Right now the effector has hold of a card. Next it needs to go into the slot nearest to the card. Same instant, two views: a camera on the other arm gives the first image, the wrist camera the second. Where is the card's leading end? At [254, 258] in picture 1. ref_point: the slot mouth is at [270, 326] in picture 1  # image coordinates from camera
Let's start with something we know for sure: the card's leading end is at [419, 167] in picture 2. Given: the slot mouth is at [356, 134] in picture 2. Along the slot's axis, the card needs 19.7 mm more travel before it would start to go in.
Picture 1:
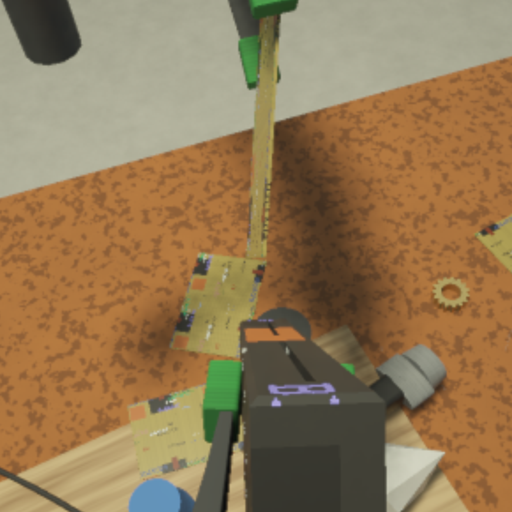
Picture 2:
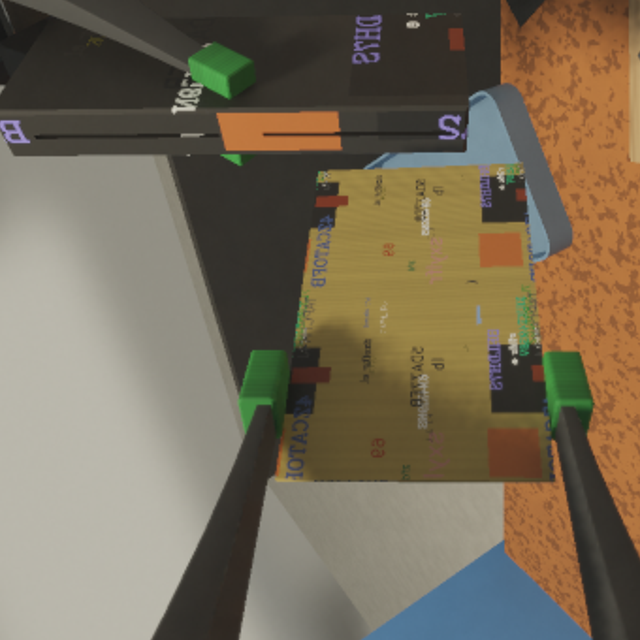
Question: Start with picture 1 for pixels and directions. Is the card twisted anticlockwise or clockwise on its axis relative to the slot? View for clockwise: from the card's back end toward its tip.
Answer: Anticlockwise
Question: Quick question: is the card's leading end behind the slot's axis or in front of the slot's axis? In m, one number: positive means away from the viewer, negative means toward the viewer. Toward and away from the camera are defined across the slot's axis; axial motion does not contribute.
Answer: 0.0176
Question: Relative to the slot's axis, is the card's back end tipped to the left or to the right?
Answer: Right
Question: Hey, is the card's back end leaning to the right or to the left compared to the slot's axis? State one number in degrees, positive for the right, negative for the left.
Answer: 5
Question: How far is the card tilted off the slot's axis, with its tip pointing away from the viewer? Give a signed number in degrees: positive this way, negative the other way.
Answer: 1
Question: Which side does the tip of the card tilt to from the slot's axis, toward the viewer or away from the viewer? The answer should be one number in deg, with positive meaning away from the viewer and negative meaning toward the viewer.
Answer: 1
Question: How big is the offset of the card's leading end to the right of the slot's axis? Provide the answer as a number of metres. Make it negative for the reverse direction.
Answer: -0.0041
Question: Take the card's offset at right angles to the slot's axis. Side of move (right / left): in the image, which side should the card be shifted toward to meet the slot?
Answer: Right
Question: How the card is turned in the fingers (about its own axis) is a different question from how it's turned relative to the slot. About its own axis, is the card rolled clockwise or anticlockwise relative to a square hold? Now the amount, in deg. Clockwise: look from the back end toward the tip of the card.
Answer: Anticlockwise, 4°
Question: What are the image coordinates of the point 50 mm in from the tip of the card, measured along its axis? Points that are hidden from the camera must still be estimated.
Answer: [264, 89]
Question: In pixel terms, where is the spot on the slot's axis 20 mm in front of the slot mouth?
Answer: [268, 254]
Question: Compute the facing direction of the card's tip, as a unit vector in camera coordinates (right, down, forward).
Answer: [-0.06, 0.99, 0.09]
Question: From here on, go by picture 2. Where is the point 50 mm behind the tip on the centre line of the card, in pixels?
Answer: [415, 325]
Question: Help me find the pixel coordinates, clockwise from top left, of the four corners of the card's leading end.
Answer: [323, 170], [517, 162], [517, 165], [324, 172]
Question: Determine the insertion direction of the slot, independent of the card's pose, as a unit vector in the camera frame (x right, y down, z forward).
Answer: [0.02, -0.77, 0.64]
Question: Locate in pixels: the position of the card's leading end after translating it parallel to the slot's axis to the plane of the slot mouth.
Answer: [419, 123]
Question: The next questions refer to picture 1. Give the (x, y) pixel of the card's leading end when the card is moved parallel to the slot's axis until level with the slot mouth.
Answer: [256, 322]
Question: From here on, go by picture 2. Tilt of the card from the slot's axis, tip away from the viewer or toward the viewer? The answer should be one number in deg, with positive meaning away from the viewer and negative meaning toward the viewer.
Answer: -5
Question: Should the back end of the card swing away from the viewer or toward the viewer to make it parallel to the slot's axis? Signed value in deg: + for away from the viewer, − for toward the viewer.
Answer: -5
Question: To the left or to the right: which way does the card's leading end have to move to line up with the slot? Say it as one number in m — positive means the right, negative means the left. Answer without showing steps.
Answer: -0.0176
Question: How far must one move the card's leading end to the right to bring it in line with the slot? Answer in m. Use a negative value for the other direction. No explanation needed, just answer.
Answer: -0.0176
